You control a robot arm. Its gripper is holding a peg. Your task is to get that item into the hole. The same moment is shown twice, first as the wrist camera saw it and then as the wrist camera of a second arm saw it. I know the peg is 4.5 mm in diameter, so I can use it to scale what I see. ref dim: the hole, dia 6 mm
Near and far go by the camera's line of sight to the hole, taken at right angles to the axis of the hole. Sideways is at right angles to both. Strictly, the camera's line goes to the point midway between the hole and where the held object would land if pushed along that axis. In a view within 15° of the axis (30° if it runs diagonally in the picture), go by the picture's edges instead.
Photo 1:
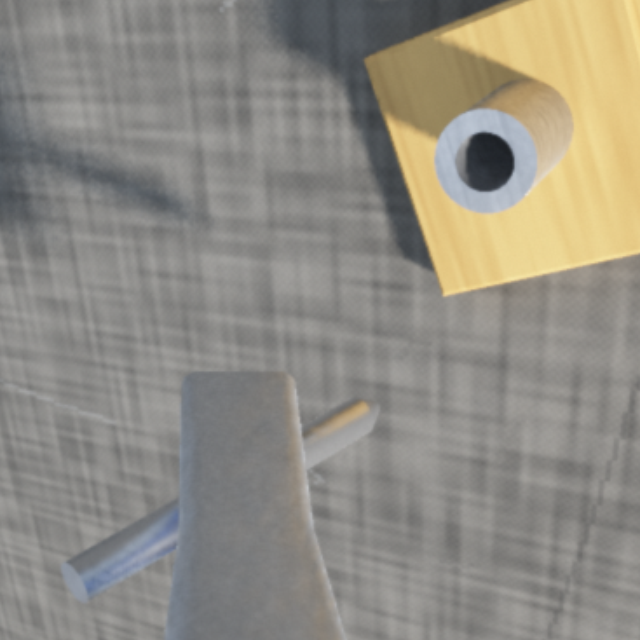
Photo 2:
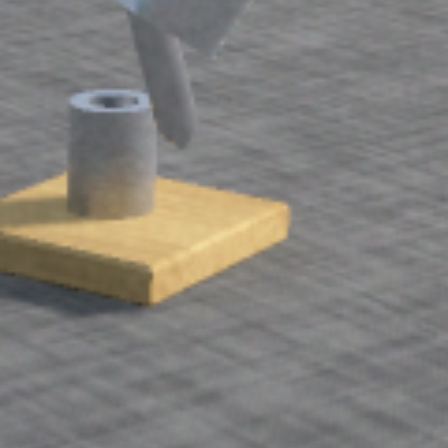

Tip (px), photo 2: (182, 145)
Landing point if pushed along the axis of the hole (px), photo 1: (386, 394)
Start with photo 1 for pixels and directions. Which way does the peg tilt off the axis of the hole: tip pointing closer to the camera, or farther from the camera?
Closer
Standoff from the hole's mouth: 3 mm
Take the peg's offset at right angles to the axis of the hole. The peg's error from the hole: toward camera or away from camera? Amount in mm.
Away from camera, 28 mm.
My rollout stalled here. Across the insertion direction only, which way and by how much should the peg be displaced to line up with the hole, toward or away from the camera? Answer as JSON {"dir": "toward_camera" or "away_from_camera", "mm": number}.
{"dir": "toward_camera", "mm": 28}
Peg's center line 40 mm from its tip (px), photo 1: (89, 574)
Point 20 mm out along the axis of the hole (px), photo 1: (406, 229)
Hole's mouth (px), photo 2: (113, 101)
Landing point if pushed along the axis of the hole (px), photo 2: (182, 173)
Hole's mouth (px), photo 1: (484, 162)
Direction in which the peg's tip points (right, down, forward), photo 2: [0.18, 0.92, 0.36]
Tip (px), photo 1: (375, 405)
